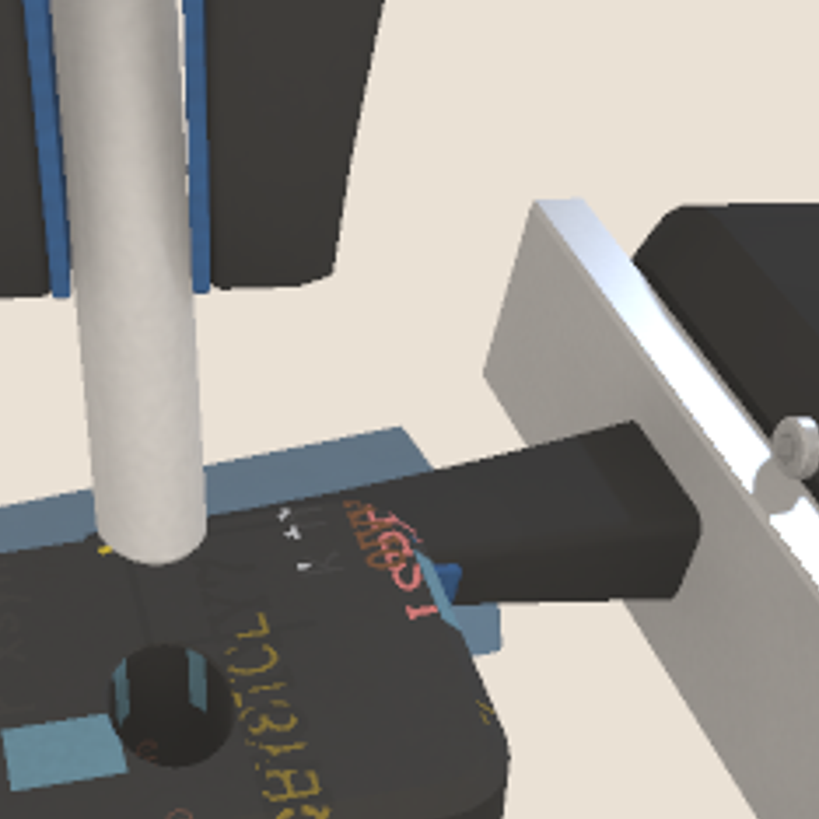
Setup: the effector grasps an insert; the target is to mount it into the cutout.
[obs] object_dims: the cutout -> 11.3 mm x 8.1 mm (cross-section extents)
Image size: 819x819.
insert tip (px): (151, 529)
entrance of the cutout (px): (169, 701)
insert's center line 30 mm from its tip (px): (114, 36)
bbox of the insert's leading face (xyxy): [105, 495, 199, 564]
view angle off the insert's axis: 61°
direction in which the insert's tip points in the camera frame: [0.07, 0.83, 0.55]
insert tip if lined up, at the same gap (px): (160, 565)
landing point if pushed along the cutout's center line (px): (160, 665)
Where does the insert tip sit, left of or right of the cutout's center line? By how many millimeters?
0 mm
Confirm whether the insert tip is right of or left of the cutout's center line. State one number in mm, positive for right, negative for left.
0
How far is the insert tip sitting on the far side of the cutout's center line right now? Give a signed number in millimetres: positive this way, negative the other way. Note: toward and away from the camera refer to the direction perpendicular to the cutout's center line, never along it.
+3
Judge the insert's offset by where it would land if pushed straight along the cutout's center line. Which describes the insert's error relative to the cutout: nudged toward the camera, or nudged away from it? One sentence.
It's nudged away from the camera.
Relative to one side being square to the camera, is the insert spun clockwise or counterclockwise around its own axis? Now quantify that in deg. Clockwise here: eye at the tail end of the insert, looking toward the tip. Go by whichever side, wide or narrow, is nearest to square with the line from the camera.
counterclockwise, 8°
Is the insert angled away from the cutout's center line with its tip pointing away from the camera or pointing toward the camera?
toward
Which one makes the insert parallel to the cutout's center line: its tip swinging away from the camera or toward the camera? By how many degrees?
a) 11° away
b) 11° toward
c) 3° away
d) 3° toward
a
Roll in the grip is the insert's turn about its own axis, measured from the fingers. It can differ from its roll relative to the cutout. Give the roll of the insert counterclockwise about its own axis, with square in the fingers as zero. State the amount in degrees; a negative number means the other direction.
+10
